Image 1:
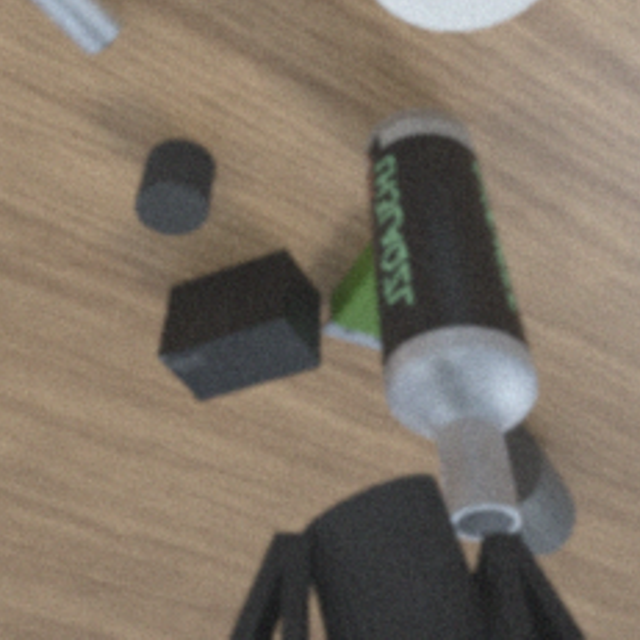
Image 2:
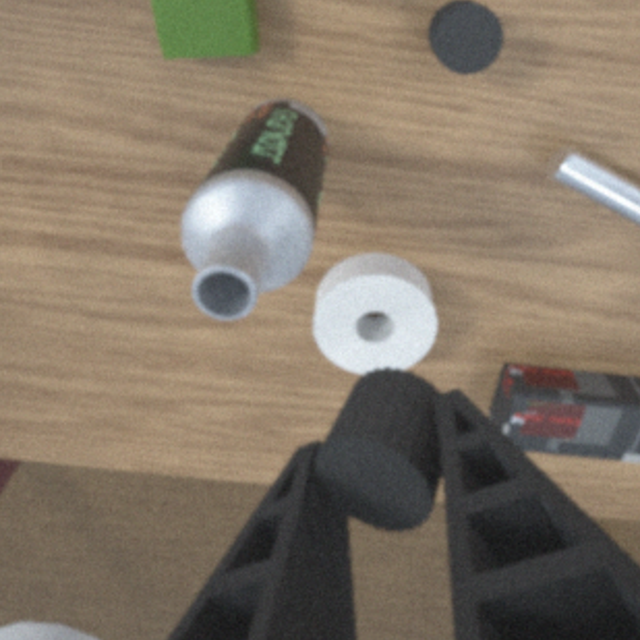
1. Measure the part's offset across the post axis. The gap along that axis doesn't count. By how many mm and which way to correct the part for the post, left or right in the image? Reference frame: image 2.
31.5 mm left
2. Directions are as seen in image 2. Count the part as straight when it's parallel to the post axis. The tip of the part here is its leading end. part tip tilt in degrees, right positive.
20
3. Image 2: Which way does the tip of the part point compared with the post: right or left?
Right
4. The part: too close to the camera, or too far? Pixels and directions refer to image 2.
Too far
